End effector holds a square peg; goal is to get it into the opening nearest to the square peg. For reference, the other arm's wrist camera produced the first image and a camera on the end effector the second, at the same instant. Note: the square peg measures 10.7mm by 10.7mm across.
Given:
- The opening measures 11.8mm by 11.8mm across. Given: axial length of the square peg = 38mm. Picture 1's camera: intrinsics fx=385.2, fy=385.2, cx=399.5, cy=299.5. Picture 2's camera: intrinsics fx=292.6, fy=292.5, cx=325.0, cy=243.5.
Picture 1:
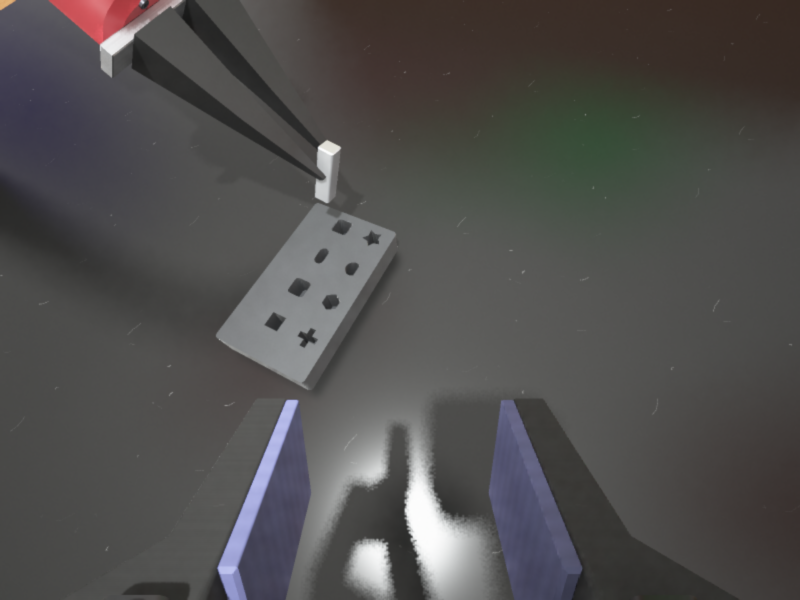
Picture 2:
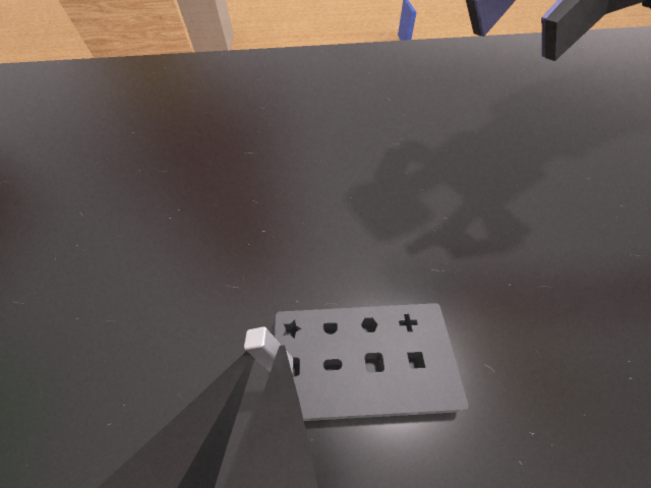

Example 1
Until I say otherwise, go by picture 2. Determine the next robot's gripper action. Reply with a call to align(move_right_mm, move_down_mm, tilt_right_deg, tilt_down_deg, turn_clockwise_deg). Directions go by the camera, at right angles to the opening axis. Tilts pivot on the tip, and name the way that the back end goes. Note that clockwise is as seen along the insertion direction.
align(-0.3, -6.4, 16, 10, 1)
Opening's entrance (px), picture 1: [342, 226]
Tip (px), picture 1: [325, 196]
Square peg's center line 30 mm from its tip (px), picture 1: [328, 158]
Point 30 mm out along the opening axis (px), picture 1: [333, 198]
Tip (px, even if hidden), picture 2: [284, 367]
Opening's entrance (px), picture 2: [290, 366]
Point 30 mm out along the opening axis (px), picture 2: [284, 355]
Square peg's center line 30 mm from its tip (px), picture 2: [261, 344]
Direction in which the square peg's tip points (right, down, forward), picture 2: [0.30, 0.68, 0.67]
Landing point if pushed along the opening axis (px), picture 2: [290, 377]
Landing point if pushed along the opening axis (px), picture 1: [334, 223]

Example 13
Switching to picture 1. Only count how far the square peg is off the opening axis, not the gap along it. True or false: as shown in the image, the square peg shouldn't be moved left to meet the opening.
True

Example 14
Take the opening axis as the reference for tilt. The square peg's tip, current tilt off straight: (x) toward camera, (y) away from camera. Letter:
x
